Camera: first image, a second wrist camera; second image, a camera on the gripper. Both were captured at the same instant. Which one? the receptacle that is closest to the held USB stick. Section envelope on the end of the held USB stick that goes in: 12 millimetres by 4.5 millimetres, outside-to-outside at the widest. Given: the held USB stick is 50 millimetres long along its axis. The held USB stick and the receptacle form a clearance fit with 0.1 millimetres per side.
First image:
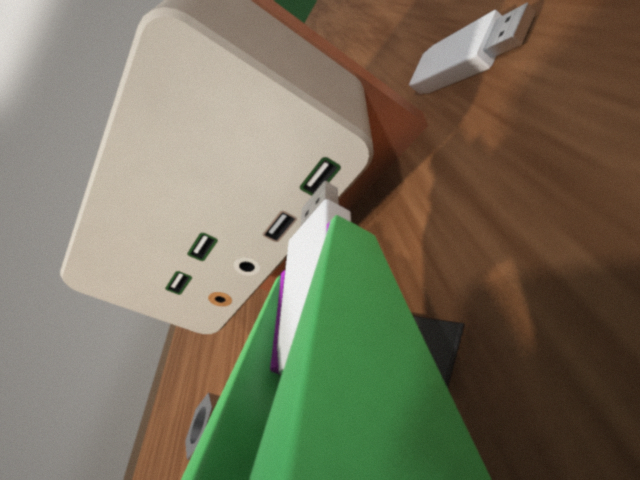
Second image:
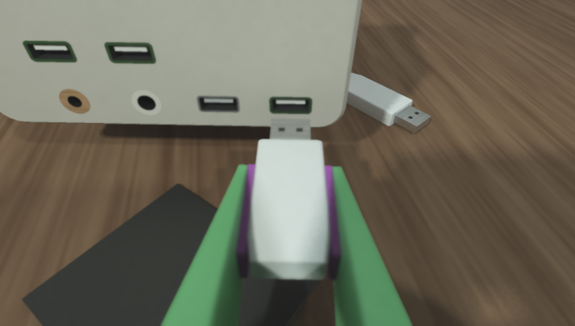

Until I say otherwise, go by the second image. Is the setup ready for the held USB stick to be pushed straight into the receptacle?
Yes. It's lined up and straight, so guide it straight in.
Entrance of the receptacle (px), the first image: (319, 177)
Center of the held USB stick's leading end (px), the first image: (319, 198)
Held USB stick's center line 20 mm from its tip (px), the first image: (318, 248)
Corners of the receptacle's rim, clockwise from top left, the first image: (324, 159), (338, 167), (315, 194), (302, 187)
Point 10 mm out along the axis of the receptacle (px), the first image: (319, 198)
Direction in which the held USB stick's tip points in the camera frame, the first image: [0.02, -0.69, 0.72]
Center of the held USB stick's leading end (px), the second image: (290, 124)
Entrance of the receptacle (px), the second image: (290, 105)
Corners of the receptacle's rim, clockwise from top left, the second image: (272, 99), (309, 99), (308, 111), (272, 111)
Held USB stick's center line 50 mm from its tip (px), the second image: (288, 269)
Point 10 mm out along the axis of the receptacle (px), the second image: (290, 123)
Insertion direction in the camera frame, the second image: [0.02, -0.69, 0.72]
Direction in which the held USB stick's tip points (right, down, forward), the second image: [0.02, -0.69, 0.72]
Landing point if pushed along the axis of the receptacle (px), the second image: (290, 105)
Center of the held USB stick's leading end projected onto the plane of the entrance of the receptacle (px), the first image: (320, 177)
